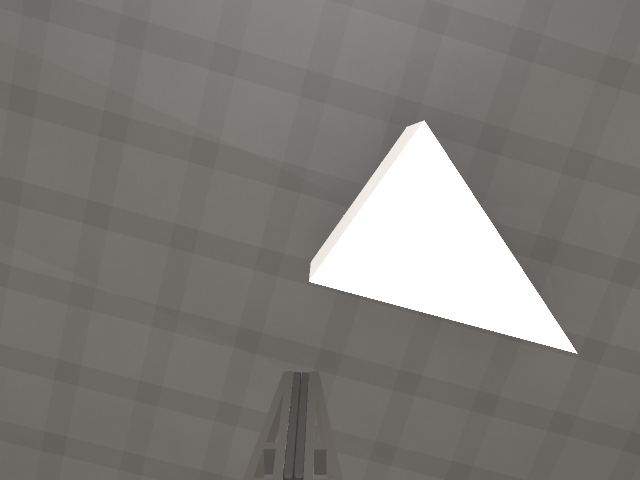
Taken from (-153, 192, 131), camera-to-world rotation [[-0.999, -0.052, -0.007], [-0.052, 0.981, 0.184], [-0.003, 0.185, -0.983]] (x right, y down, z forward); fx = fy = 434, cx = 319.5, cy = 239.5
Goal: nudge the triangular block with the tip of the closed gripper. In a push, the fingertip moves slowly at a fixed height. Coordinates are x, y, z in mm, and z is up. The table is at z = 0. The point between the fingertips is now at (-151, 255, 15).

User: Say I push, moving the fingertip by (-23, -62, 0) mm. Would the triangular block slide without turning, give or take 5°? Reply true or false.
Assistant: false
